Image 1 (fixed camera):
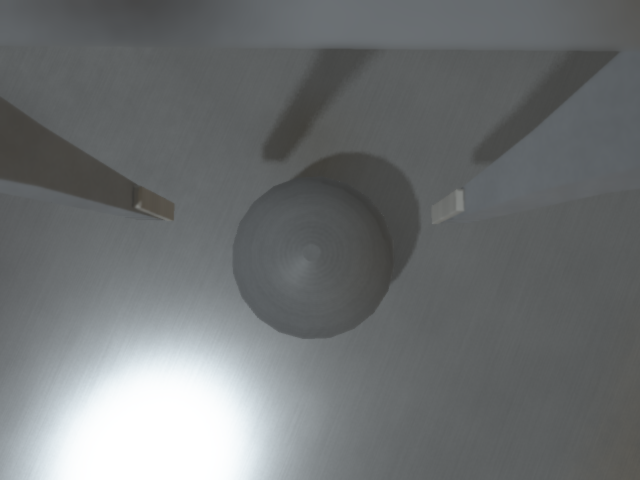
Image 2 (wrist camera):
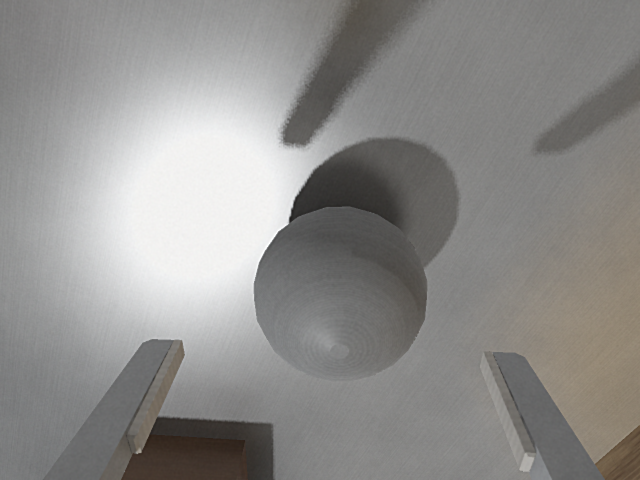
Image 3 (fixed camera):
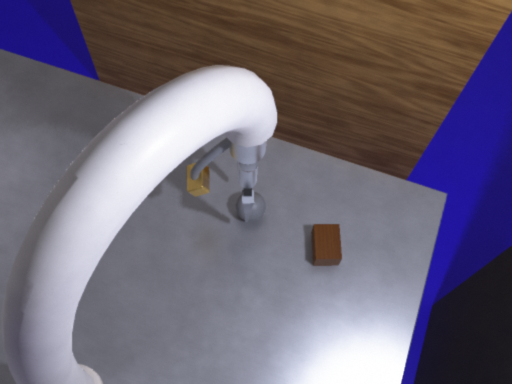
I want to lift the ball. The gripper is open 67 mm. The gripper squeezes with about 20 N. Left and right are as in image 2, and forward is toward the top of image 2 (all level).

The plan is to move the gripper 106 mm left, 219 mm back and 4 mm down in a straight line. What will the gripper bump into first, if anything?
Nothing
